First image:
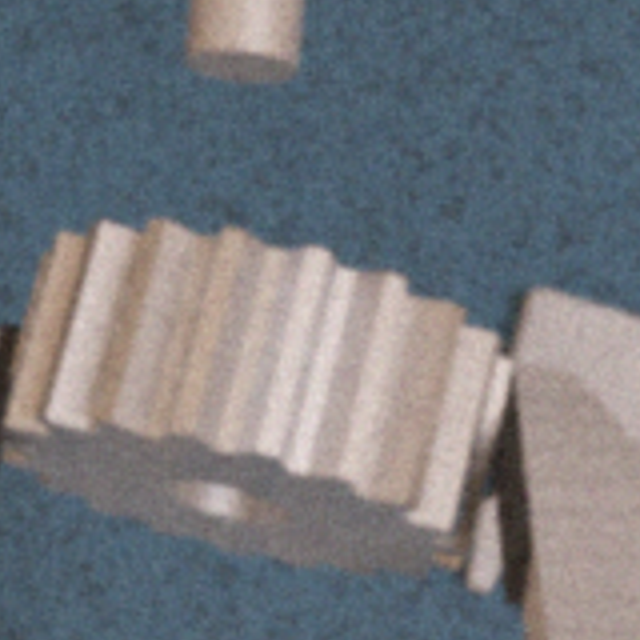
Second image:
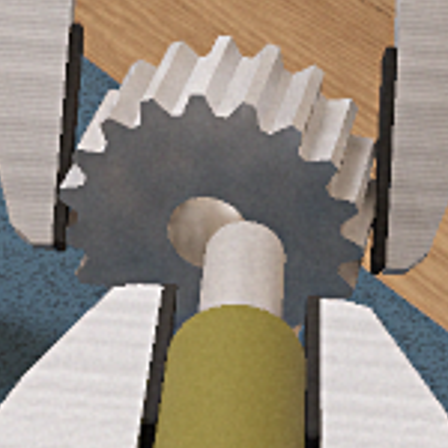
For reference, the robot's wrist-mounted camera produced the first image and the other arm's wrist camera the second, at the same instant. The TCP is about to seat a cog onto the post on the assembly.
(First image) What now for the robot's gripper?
Tilt the cog's rear end 9° to the right and 6° away from the viewer, pivoting on its leading end. Move the cog 4 mm to the left and 5 mm toward the viewer. Then guide it straight on.
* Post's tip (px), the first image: [241, 66]
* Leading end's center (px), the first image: [278, 315]
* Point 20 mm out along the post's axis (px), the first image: [212, 373]
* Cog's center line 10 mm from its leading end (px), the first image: [240, 460]
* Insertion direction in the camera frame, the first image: [0.08, -0.98, 0.19]
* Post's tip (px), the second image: [244, 257]
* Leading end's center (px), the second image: [208, 233]
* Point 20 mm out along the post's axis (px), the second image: [252, 167]
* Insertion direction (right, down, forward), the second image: [-0.03, 0.46, -0.89]
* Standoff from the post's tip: 15 mm
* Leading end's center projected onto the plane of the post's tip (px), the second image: [200, 304]
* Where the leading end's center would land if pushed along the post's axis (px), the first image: [298, 93]
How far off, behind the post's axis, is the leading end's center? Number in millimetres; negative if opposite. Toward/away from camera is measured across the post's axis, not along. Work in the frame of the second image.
5
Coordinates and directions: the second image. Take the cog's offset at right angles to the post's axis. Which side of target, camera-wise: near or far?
Far.
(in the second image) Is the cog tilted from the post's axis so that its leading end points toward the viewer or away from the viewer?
Away
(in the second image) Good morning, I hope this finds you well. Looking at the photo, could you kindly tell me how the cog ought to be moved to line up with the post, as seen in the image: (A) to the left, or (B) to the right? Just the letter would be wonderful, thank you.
B
